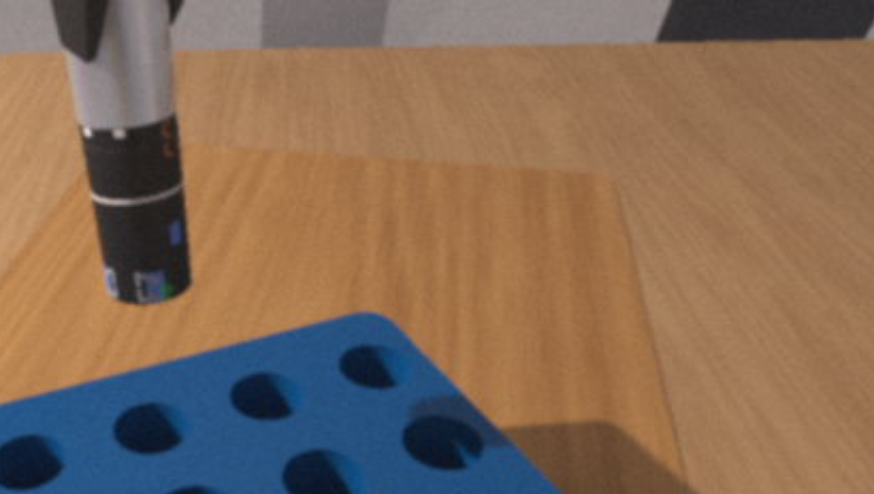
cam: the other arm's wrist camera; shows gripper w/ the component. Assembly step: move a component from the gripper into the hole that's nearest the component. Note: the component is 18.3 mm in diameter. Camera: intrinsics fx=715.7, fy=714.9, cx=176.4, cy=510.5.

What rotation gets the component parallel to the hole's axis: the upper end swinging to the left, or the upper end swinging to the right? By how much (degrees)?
right, 3°
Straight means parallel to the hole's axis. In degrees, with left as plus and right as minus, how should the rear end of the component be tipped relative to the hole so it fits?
-3°
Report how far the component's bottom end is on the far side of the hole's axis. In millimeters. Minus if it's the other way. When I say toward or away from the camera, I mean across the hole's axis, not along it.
-1.9
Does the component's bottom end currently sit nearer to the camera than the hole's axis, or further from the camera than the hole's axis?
nearer
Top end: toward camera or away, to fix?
toward
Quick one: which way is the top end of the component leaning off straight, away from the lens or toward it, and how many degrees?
Away from the lens, 7°
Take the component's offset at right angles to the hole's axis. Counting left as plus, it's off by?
-2.8 mm
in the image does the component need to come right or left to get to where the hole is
left
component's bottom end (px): (150, 286)
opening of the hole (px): (150, 427)
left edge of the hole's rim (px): (112, 431)
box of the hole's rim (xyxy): [112, 402, 188, 454]
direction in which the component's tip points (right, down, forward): [0.10, 0.73, 0.67]
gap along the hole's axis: 42.3 mm
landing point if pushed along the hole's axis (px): (161, 431)
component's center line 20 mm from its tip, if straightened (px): (142, 193)
